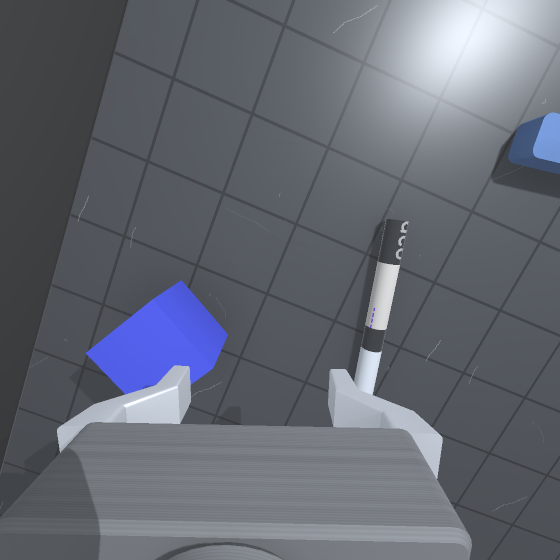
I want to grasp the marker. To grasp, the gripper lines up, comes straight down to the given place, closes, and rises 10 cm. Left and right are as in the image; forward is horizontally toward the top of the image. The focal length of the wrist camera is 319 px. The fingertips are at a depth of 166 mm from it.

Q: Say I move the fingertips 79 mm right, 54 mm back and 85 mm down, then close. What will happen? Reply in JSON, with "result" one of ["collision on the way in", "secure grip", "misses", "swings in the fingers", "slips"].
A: {"result": "secure grip"}
